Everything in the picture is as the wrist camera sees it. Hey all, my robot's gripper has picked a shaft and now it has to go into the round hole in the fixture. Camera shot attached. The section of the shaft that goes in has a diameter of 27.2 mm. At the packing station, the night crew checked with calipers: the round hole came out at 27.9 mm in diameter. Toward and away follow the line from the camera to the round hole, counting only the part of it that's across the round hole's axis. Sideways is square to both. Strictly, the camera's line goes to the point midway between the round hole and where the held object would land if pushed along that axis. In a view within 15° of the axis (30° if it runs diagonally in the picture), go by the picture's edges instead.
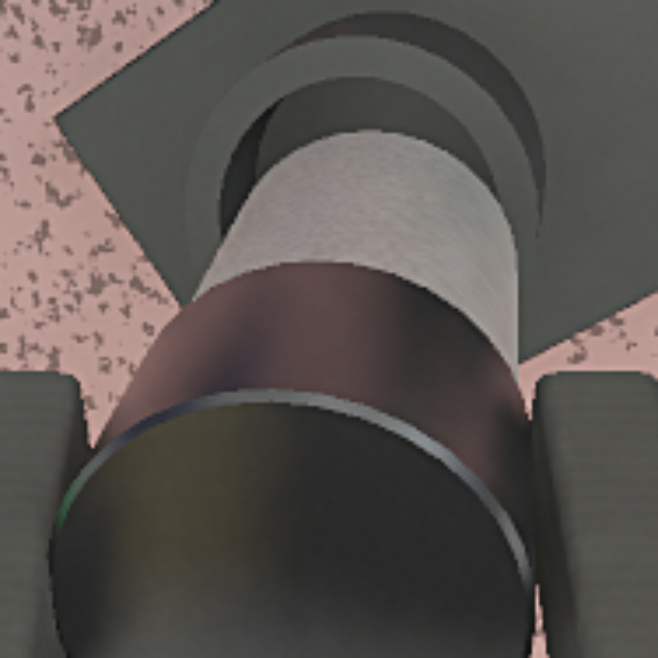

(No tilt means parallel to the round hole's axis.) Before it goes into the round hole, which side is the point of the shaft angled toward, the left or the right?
It's angled toward the left.
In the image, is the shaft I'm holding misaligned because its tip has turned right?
No
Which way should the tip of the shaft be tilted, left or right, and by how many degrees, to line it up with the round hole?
Right, 5.0 degrees
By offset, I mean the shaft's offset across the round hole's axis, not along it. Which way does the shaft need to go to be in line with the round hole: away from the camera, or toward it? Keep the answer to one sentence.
It needs to go toward the camera.
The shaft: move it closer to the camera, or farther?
Closer
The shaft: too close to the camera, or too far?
Too far
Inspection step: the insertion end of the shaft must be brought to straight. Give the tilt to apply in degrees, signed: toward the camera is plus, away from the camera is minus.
-2.1°
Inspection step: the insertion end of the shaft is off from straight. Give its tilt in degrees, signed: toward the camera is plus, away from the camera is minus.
2.1°
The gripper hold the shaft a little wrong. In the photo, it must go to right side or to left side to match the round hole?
Left side
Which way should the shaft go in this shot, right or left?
It should go left.
